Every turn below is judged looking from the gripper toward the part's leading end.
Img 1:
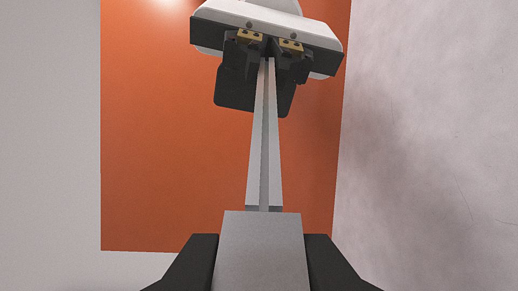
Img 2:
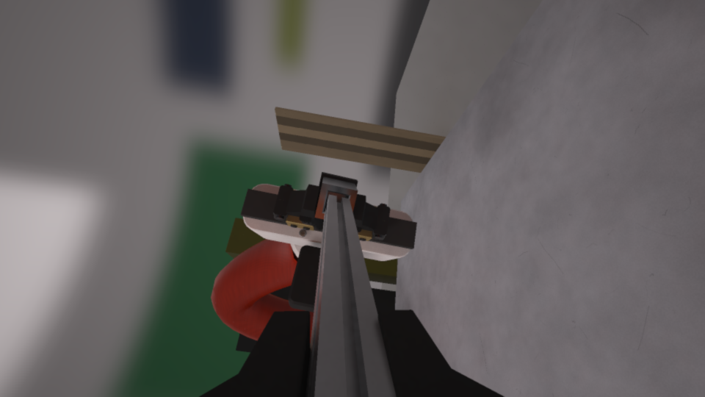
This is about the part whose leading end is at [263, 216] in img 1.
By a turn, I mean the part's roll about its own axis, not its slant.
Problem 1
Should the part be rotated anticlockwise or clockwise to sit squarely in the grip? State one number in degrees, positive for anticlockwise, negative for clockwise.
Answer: 12

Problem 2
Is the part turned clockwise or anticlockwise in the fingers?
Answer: Clockwise

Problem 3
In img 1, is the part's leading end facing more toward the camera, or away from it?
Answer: Toward
